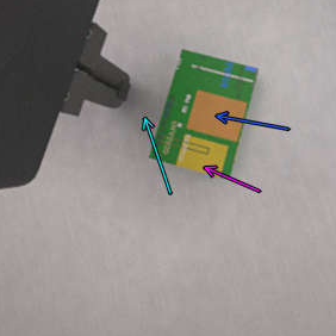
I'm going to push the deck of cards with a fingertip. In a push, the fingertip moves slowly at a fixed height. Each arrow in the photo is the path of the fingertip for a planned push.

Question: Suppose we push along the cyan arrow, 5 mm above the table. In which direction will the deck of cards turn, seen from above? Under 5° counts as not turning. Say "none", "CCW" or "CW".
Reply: CW
